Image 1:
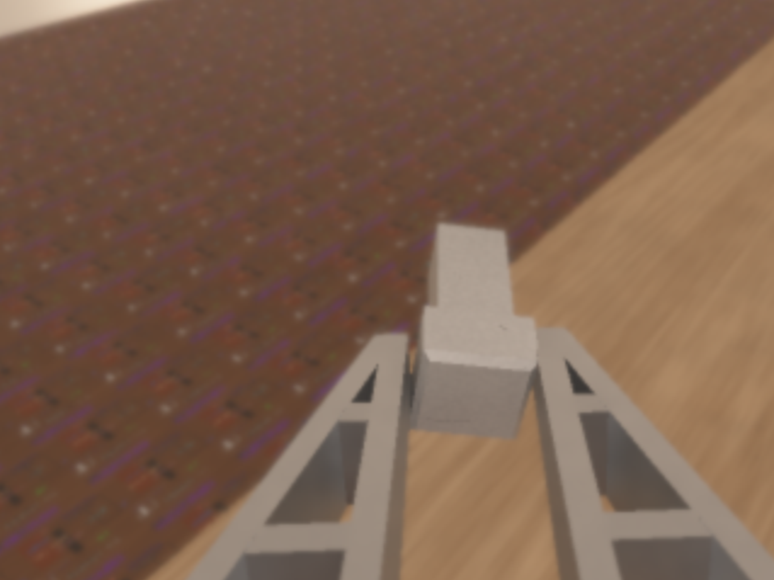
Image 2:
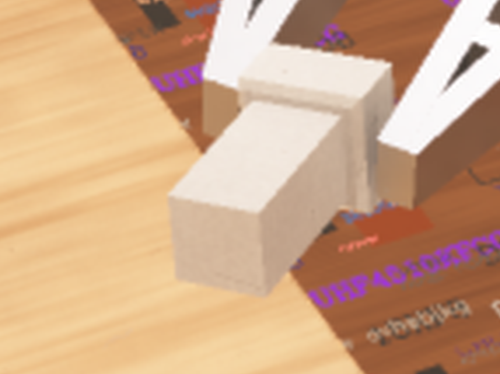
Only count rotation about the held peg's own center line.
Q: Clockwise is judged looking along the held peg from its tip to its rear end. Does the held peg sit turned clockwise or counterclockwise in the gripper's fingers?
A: counterclockwise
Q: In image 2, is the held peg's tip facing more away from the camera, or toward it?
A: toward
